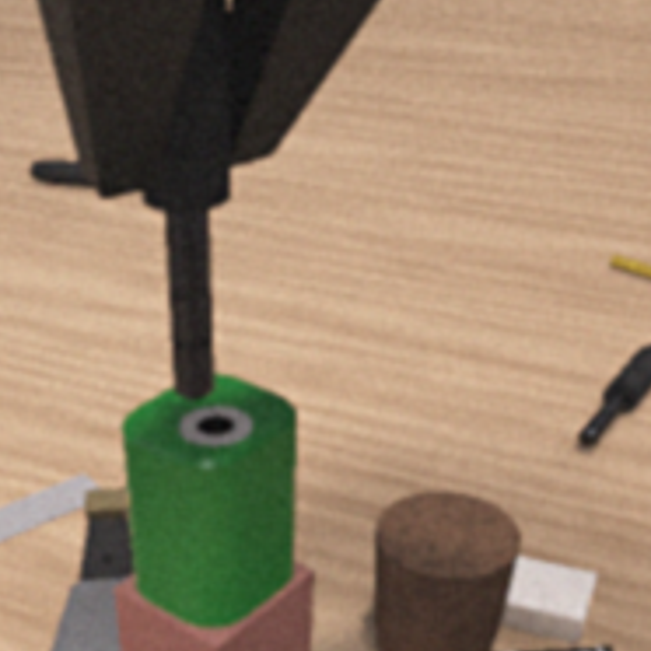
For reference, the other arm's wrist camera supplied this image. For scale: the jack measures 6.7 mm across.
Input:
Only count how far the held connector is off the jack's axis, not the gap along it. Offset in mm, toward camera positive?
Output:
18 mm
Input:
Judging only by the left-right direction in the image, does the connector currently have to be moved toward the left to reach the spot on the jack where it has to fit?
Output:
No
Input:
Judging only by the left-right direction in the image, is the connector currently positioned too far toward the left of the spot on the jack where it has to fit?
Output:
Yes
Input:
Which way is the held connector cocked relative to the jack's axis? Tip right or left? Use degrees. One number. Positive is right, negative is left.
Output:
0
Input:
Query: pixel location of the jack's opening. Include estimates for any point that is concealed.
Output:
[215, 425]
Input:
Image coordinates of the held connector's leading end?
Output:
[194, 393]
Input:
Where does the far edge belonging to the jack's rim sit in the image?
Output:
[215, 415]
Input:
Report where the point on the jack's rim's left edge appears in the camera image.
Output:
[196, 426]
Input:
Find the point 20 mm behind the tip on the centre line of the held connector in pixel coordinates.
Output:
[189, 267]
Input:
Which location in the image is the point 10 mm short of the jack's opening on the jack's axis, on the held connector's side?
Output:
[214, 374]
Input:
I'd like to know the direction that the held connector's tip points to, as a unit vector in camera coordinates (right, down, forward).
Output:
[0.04, 0.77, 0.64]
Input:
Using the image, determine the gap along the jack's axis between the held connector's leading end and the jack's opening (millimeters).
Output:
17
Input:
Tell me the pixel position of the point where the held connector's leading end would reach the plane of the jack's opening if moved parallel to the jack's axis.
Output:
[198, 487]
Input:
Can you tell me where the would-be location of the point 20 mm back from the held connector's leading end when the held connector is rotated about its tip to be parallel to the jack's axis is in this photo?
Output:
[189, 267]
